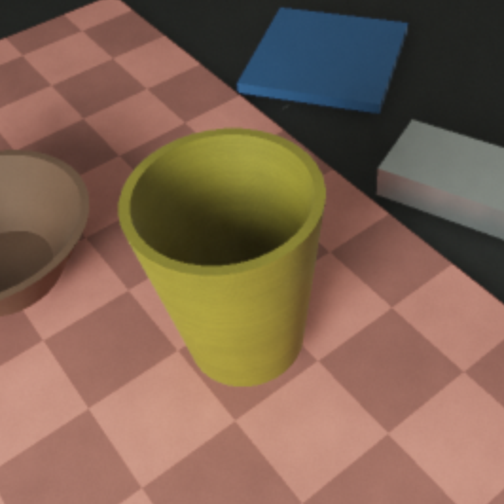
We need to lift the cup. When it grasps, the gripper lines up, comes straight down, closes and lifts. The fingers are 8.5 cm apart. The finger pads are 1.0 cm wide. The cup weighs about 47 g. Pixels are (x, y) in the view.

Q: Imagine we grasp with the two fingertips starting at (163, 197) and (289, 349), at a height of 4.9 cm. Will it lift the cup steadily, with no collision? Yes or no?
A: Yes
